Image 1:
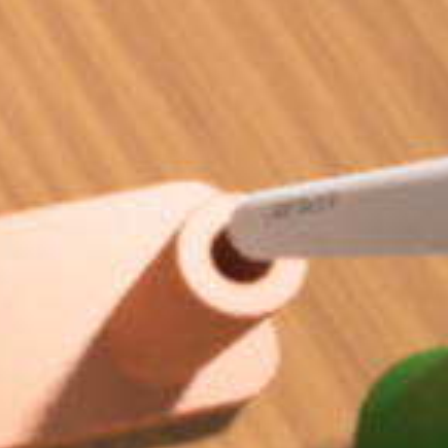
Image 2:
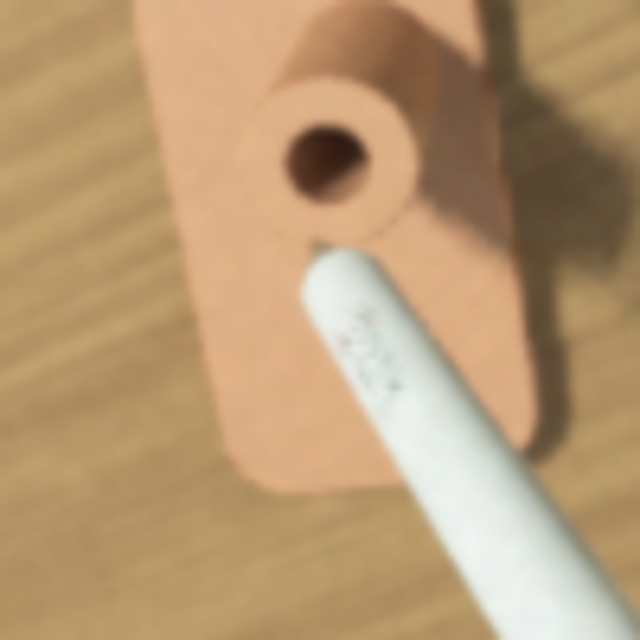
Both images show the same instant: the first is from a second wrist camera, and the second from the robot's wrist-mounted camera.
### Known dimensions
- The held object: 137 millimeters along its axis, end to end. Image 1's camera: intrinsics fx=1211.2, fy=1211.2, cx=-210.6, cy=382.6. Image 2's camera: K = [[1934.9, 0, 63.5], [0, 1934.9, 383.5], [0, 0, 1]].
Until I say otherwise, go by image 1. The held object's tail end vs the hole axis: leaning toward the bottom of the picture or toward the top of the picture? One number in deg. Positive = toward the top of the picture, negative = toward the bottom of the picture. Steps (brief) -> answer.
Leading end at (225,229)
50 mm back along its center line: (363,215)
If it were straight, that would be at (365,79)
The difference has a component of 127.4 px toward the bottom of the picture
At about 7.91 px/mm, that's 127.4 / 7.91 = 16.1 mm
Its tail end leans asin(16.1 / 50) = 19° that way, so its leading end points toward the top of the picture
Answer: -19
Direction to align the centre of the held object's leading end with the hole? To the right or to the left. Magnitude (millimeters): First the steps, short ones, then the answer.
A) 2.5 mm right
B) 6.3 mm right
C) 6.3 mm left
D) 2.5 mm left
Leading end at (225,229), hole at (242,253)
Gap along the axis ≈ 11.0 mm
Pushed straight in, it lands at (204,252)
Its miss has a component of 38.1 px to the left
Scale that way ≈ 6.01 px/mm
Offset = 38.1 / 6.01 = 6.3 mm
Answer: B
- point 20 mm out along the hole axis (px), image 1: (287,209)
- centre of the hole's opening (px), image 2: (328,166)
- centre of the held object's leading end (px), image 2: (315,242)
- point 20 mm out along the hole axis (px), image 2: (309,214)
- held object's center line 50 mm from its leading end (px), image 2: (426,411)
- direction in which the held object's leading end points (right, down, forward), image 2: [-0.09, -0.39, 0.92]
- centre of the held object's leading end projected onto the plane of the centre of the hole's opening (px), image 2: (325,215)
